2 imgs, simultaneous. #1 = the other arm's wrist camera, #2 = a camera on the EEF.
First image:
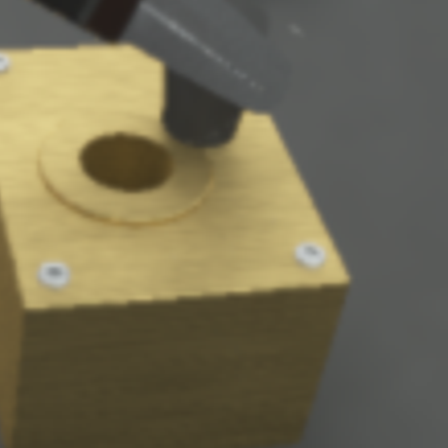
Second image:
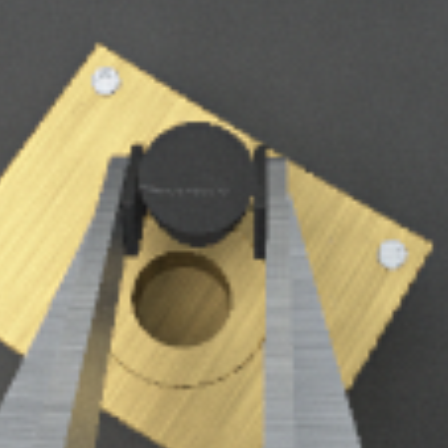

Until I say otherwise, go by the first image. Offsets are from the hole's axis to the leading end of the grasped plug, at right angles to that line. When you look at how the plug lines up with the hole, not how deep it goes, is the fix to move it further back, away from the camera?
No
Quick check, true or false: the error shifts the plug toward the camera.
False
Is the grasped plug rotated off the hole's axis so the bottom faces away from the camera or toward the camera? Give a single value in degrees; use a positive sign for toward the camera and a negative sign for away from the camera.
1
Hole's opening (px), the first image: [126, 161]
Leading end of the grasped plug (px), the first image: [199, 125]
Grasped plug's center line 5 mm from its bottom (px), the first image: [203, 101]
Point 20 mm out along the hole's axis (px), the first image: [139, 64]
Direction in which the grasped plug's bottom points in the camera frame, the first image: [-0.04, 0.78, 0.62]
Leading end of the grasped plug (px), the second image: [198, 207]
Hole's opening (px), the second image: [181, 298]
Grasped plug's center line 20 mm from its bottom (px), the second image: [197, 180]
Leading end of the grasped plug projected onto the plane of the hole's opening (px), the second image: [198, 210]
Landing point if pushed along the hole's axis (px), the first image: [197, 136]
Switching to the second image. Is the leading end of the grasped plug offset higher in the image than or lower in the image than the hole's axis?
Higher
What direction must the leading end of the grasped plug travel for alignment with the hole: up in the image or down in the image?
Down
